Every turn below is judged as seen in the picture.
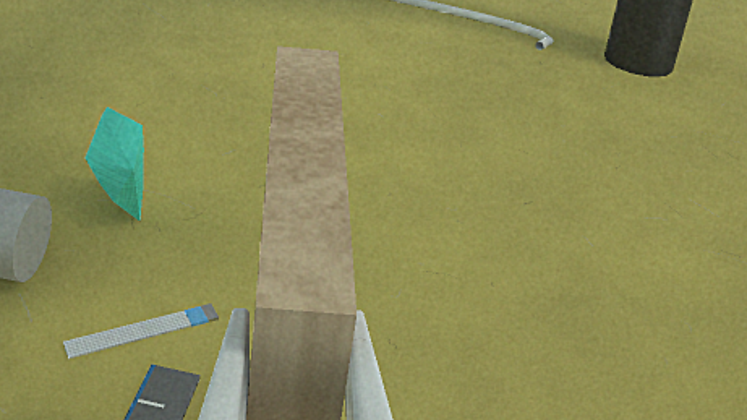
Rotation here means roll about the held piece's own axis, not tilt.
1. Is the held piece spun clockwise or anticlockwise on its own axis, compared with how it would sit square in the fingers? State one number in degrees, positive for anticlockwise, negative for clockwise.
-4
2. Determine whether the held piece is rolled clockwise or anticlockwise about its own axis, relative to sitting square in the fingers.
clockwise
